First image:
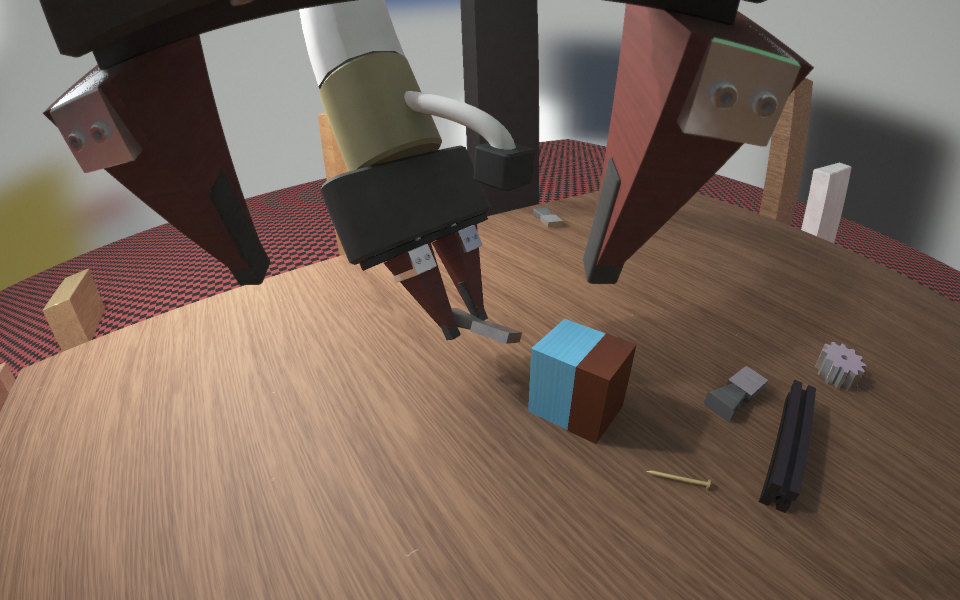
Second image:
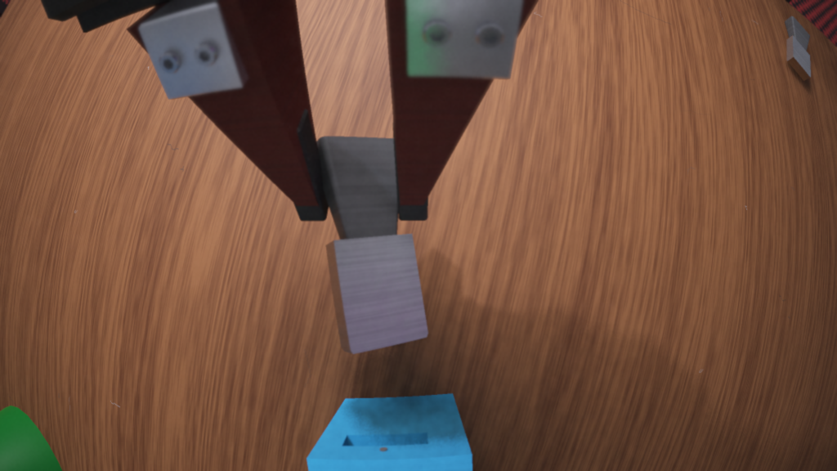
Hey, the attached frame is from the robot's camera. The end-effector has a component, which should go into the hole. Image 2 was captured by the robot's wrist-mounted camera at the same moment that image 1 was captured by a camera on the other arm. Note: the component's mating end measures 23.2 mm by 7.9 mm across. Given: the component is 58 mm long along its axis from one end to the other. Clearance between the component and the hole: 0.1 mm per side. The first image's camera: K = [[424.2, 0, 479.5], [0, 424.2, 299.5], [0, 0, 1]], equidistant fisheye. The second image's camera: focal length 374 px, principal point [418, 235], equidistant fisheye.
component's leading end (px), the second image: [385, 344]
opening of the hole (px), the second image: [385, 439]
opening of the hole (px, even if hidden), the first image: [546, 349]
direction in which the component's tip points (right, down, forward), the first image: [0.83, 0.26, -0.49]
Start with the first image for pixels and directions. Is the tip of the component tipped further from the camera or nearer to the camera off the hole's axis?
further
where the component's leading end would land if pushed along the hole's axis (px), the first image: [547, 351]
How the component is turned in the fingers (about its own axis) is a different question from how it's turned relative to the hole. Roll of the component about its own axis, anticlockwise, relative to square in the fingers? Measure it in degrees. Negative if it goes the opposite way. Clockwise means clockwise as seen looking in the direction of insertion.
+29.6
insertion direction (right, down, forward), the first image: [0.78, 0.29, -0.56]
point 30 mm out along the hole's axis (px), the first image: [510, 334]
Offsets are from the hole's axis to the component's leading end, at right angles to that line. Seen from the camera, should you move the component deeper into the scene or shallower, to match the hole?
Shallower
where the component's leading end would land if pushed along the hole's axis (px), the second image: [393, 435]
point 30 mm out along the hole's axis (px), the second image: [377, 337]
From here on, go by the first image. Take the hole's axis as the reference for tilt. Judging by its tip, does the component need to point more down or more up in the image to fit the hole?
down
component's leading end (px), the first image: [514, 337]
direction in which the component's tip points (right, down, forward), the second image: [0.16, 0.98, -0.12]
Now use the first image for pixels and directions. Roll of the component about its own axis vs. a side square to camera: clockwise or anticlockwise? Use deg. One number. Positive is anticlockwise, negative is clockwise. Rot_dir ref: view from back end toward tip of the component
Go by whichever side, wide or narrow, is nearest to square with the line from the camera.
-9.5
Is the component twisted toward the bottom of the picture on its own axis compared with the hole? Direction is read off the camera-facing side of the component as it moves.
no
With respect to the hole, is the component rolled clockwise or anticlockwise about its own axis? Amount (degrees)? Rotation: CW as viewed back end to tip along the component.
29.6° anticlockwise
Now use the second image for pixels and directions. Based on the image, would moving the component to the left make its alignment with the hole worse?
No
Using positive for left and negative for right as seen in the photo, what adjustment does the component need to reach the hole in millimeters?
+2.3 mm
